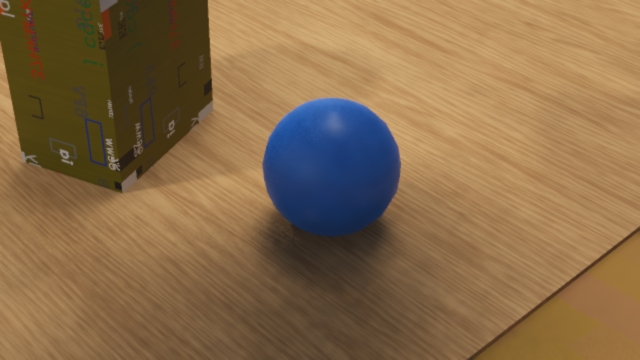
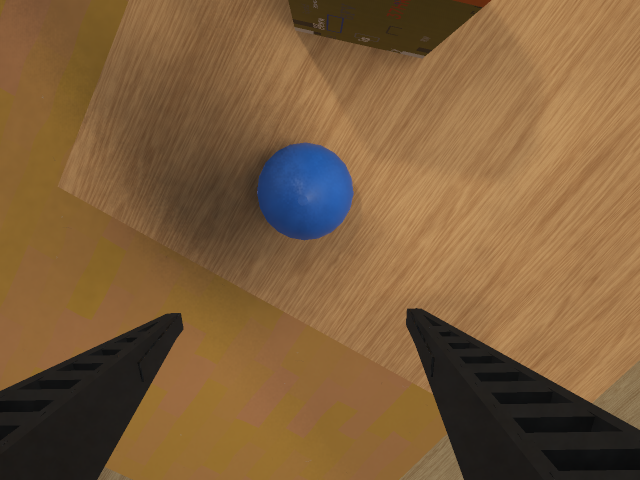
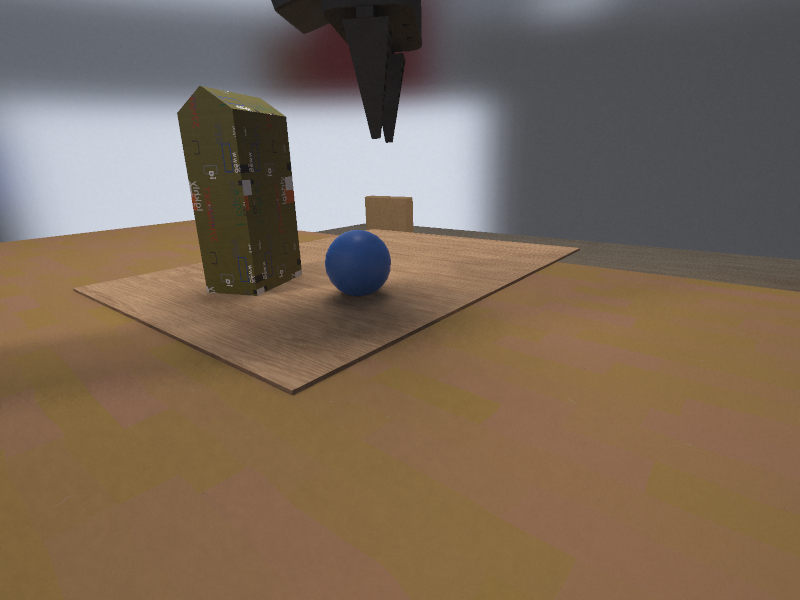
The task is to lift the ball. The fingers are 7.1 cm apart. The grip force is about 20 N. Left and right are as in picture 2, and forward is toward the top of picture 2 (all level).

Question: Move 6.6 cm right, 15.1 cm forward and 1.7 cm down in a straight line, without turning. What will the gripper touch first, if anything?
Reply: The carton
